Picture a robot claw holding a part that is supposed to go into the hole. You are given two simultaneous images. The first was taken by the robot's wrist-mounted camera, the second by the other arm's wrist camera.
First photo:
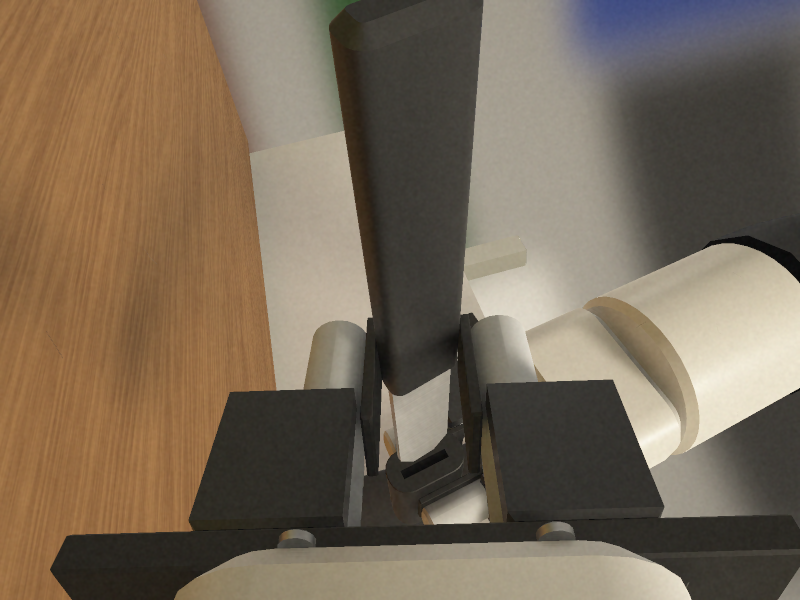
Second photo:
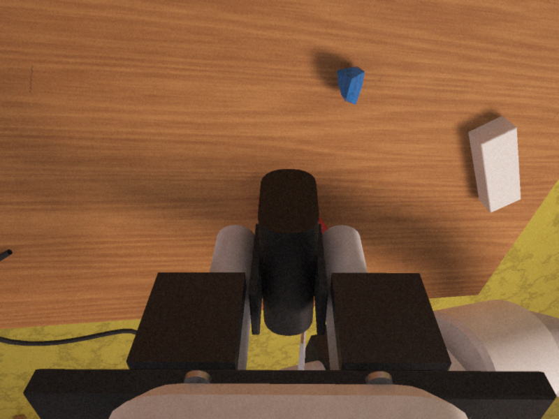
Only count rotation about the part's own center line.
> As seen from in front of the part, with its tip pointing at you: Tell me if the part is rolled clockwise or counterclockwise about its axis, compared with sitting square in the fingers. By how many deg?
clockwise, 31°
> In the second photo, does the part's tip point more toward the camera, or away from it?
toward
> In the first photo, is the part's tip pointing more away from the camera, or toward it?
away
